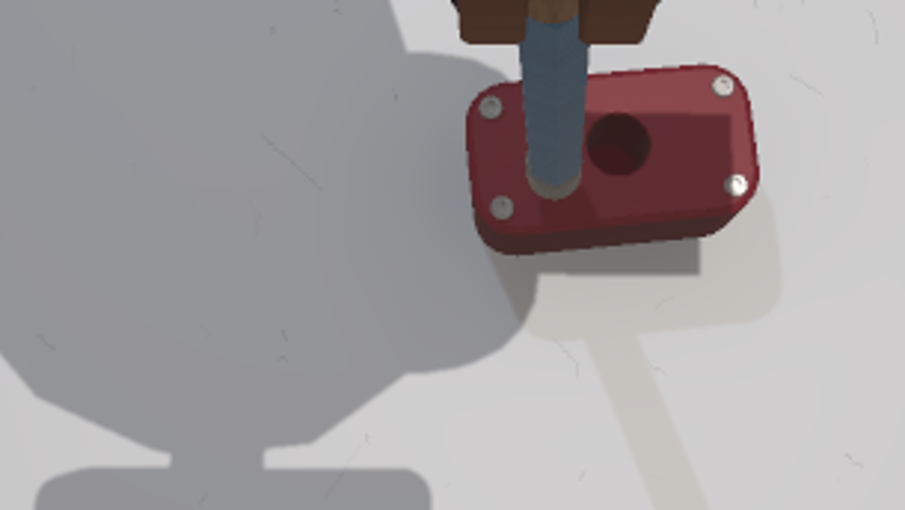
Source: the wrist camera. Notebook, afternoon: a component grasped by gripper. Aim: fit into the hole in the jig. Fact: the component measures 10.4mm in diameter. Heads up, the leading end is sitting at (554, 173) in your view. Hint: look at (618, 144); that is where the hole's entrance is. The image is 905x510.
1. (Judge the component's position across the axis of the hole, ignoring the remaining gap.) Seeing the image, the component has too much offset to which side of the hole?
The left
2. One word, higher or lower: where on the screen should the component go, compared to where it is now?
higher
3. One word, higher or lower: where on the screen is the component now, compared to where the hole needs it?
lower
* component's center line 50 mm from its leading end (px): (553, 114)
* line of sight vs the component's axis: 11°
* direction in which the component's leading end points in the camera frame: [0.04, 0.01, 1.00]
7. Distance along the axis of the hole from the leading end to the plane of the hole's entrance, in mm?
Unclear from nearly end-on: about 0 to 31 mm. A side view would help.
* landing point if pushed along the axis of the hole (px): (552, 180)
